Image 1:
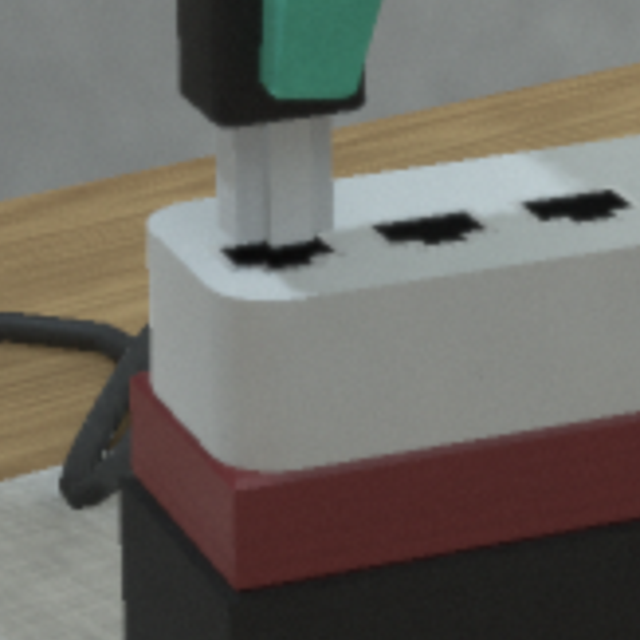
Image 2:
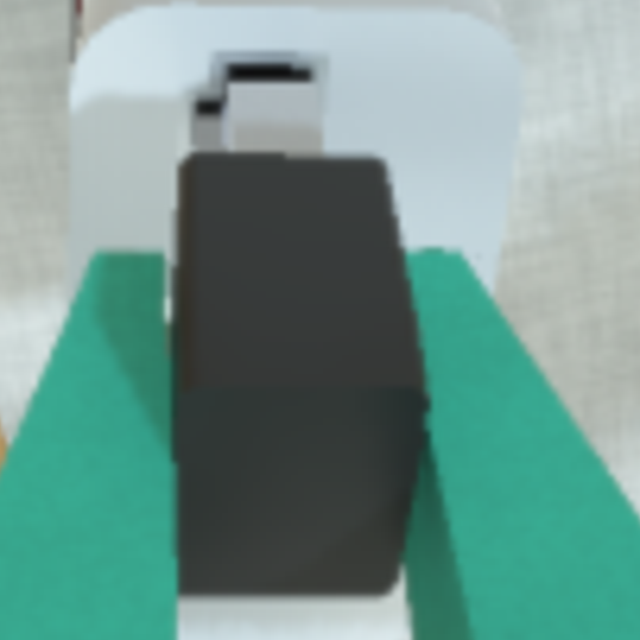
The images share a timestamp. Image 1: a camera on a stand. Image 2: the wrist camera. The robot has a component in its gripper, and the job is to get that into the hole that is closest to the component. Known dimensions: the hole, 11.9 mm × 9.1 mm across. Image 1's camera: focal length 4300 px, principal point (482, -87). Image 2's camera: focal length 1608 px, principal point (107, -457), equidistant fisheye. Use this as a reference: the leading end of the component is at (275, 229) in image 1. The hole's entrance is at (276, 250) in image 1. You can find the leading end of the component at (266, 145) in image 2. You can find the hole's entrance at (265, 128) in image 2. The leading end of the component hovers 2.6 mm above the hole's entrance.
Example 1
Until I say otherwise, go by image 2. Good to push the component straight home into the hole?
Yes. It's lined up and straight, so guide it straight in.
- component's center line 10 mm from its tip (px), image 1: (273, 145)
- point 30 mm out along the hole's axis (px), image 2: (283, 370)
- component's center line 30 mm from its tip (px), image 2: (285, 395)
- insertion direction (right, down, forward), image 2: [0.05, -0.18, 0.98]
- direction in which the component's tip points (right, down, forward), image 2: [0.05, -0.18, 0.98]
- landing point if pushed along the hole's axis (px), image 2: (265, 128)
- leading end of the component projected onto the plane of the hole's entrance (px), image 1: (276, 251)
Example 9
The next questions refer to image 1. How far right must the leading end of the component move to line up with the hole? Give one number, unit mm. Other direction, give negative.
0
